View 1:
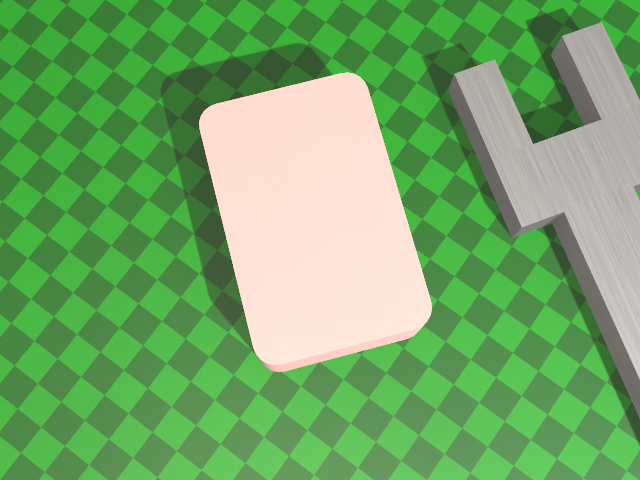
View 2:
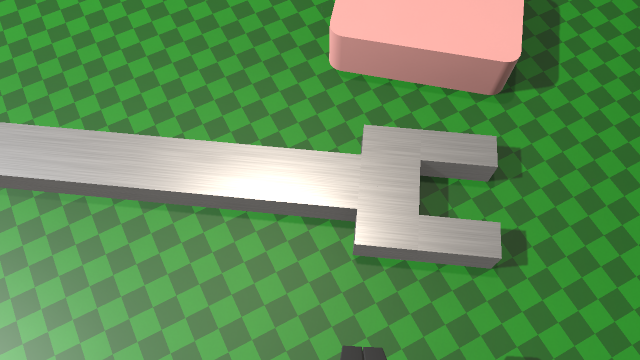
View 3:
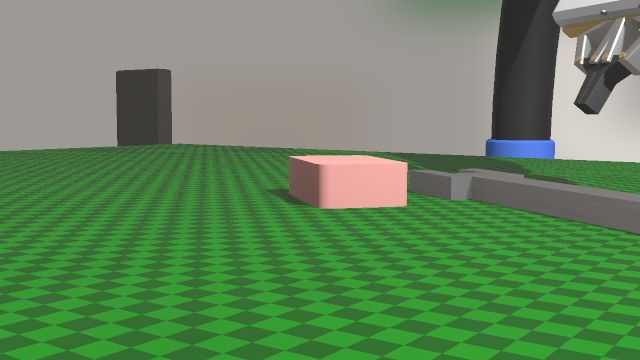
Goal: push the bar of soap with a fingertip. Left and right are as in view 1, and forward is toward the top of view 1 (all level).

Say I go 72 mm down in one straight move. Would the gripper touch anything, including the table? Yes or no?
Yes
